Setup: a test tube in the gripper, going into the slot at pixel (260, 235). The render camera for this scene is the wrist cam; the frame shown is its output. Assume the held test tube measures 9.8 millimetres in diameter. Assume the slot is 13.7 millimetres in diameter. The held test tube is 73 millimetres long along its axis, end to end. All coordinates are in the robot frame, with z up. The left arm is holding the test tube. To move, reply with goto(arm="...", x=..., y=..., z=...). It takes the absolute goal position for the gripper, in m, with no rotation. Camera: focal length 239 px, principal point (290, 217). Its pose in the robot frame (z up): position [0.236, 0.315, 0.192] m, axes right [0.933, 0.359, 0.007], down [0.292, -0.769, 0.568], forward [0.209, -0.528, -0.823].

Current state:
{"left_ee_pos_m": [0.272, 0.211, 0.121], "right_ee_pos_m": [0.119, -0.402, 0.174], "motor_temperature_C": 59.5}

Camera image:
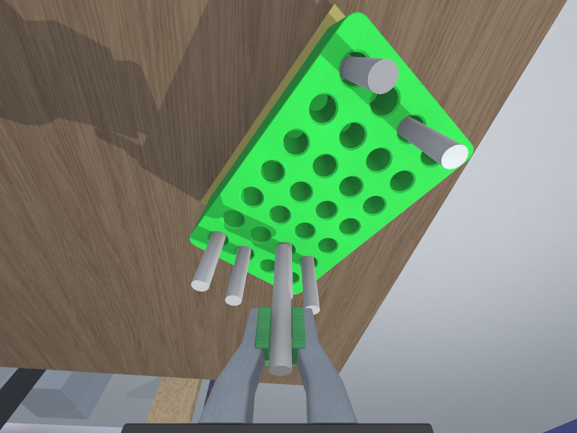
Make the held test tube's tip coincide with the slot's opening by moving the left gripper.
goto(arm="left", x=0.256, y=0.208, z=0.110)
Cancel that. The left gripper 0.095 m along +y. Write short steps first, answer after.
Now at [0.272, 0.211, 0.121]
Move by [0.000, 0.095, 0.000]
x: 0.272 + 0.000 = 0.272
y: 0.211 + 0.095 = 0.306
z: 0.121 + 0.000 = 0.121
Answer: goto(arm="left", x=0.272, y=0.306, z=0.121)
